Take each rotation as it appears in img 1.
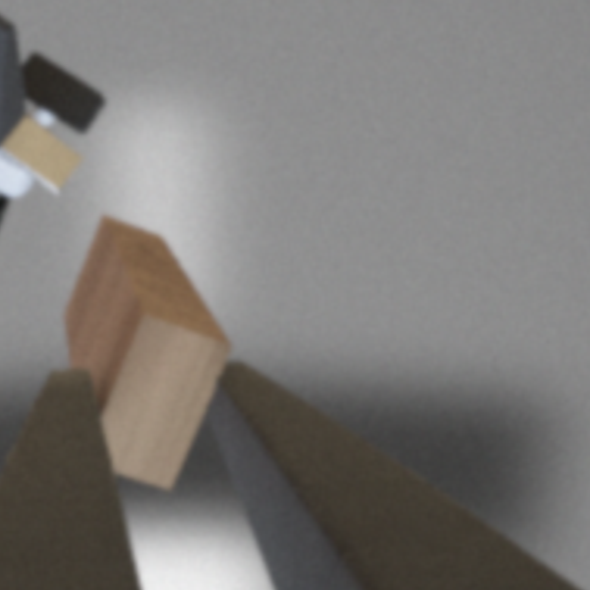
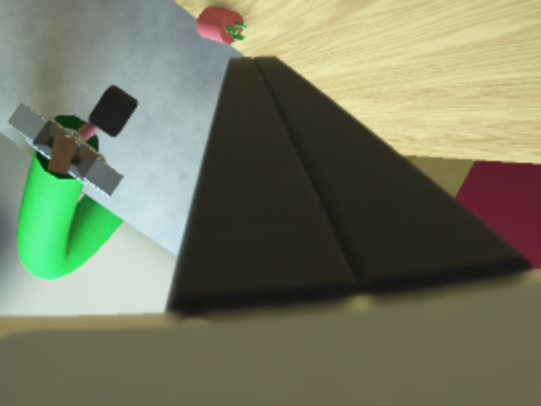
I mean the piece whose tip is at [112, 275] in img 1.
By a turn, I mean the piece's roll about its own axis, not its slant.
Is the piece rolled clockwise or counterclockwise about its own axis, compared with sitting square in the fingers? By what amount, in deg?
23 degrees clockwise

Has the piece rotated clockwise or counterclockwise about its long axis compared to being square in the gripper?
Clockwise
